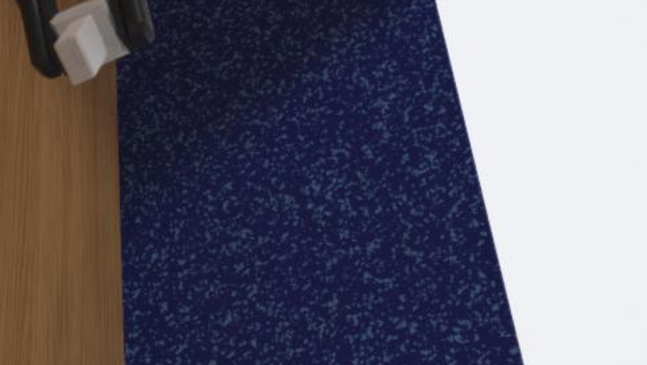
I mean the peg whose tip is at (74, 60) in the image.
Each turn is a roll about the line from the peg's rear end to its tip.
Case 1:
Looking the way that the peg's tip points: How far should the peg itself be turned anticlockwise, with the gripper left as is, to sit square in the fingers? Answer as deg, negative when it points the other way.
4.3
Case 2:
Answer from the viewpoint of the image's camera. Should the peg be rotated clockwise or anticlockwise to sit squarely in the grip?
Clockwise
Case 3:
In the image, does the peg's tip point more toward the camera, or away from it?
Toward
